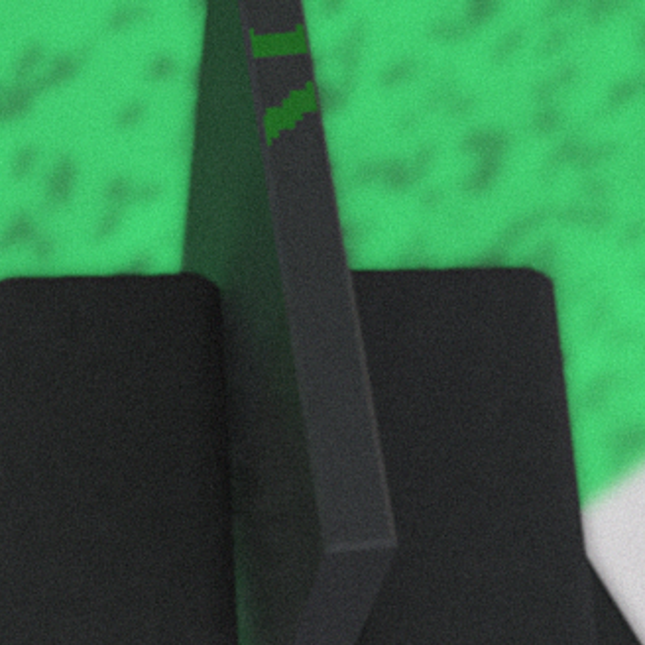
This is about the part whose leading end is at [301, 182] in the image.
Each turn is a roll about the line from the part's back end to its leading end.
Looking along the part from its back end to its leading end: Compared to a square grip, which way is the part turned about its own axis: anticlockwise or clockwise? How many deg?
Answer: Clockwise, 5°
